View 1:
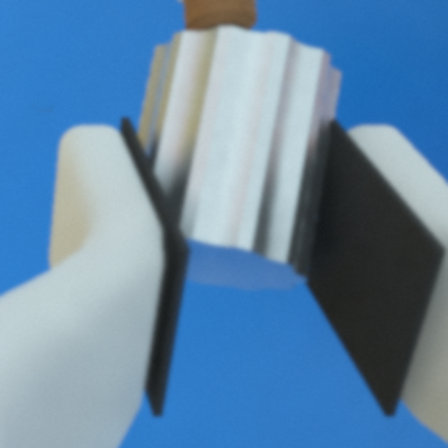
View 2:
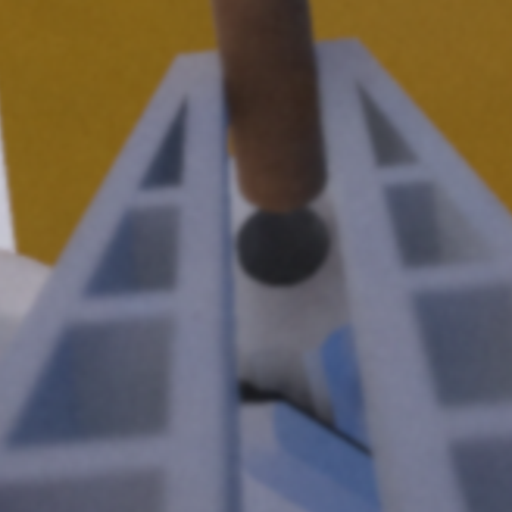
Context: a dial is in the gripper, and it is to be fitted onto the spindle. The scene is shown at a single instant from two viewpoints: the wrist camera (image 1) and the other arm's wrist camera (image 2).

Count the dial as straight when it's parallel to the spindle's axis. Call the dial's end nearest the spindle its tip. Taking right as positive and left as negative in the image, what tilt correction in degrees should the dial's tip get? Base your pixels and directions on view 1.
-14°
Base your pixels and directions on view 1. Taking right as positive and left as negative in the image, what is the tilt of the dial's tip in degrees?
14°
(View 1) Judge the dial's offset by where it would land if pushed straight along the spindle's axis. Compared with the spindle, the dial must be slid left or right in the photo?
Left
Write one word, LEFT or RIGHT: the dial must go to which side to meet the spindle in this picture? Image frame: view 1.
LEFT
